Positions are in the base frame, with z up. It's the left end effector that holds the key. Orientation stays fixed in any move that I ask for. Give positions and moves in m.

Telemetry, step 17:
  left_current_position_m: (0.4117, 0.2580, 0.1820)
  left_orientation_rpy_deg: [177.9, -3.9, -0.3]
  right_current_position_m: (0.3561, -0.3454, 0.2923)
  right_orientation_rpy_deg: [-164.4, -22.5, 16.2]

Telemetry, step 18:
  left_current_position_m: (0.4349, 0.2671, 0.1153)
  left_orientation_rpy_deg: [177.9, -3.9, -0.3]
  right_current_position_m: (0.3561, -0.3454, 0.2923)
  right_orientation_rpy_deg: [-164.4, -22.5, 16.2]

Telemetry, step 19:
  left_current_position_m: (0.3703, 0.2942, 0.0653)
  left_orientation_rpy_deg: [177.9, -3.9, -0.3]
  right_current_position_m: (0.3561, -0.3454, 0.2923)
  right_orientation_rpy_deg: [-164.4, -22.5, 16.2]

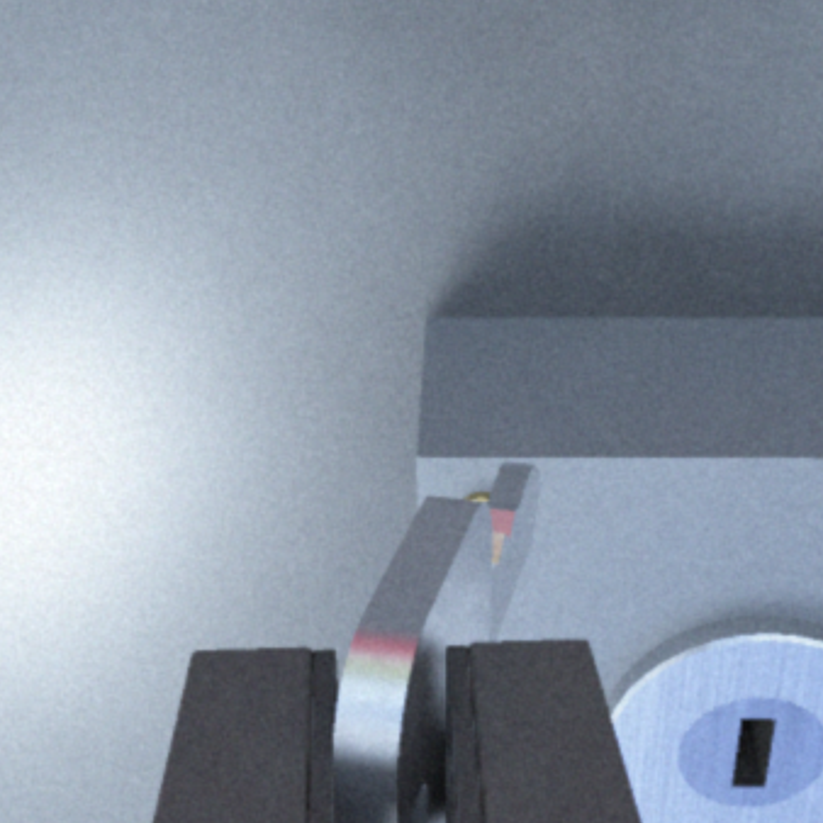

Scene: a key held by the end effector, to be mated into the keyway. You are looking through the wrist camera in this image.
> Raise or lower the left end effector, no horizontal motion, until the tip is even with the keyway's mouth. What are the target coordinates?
(0.3703, 0.2942, 0.0639)
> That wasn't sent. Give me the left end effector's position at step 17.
(0.4117, 0.2580, 0.1820)
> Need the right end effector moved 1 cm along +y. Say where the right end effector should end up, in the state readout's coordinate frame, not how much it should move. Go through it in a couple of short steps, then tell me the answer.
Now at (0.3561, -0.3454, 0.2923)
Move by (0.0000, 0.0100, 0.0000)
x: 0.3561 + 0.0000 = 0.3561
y: -0.3454 + 0.0100 = -0.3354
z: 0.2923 + 0.0000 = 0.2923
Final answer: (0.3561, -0.3354, 0.2923)
